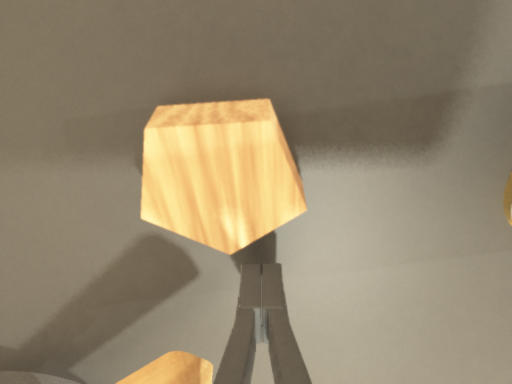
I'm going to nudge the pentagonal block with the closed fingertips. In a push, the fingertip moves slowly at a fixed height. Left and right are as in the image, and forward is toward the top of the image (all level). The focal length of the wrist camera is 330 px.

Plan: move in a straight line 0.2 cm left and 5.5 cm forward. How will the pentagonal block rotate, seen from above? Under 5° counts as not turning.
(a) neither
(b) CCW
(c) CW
b
